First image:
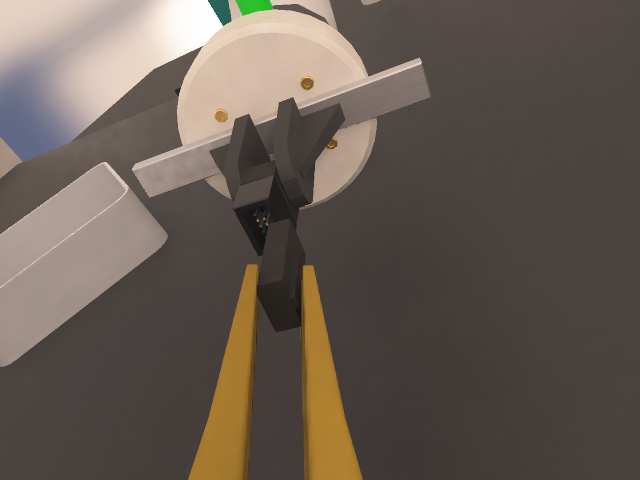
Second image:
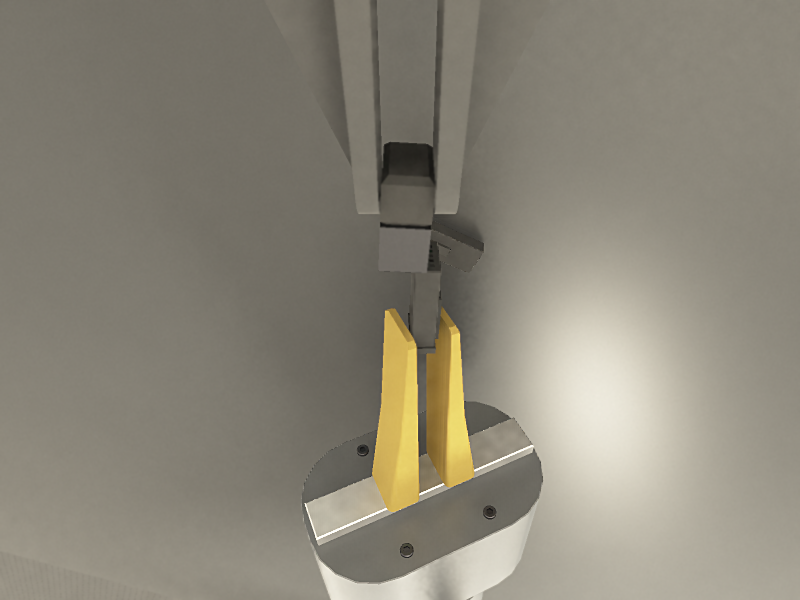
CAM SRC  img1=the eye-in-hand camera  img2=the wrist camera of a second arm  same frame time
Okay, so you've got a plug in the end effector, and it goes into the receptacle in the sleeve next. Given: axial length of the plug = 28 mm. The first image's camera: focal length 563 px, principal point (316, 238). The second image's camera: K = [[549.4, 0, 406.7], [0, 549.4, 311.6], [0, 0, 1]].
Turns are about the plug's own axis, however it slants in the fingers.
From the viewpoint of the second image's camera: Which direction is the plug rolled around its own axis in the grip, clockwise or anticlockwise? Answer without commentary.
Clockwise
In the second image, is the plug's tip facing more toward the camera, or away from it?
Toward
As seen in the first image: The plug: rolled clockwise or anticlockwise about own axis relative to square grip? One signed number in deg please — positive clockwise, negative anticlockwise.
-22
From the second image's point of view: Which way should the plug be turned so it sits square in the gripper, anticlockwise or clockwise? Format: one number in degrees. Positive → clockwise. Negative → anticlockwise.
-22
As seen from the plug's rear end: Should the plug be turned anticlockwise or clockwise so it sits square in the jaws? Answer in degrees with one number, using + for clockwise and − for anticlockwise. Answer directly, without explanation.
22
